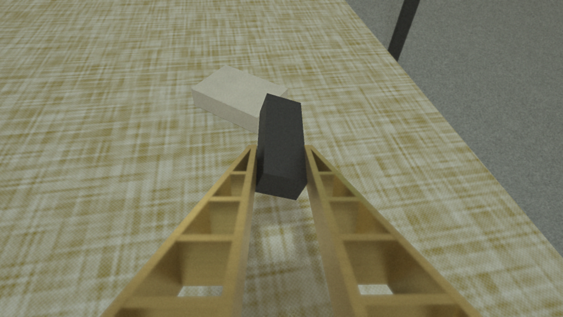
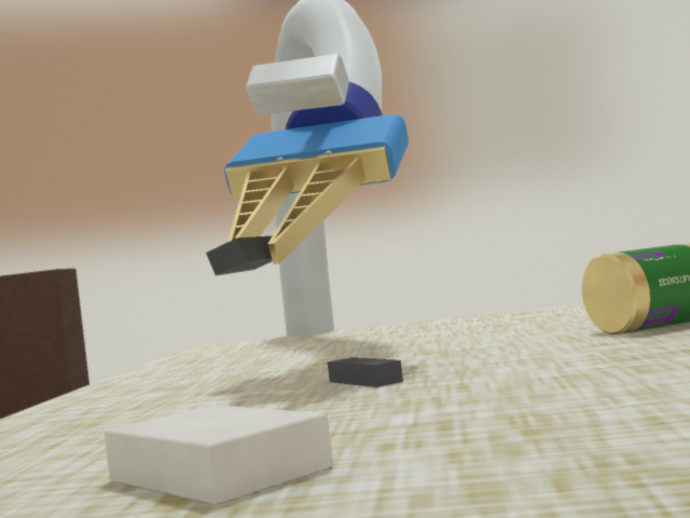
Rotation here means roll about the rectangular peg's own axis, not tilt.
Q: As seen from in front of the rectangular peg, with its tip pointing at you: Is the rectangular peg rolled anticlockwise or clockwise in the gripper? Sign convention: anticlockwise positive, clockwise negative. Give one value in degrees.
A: 18.1
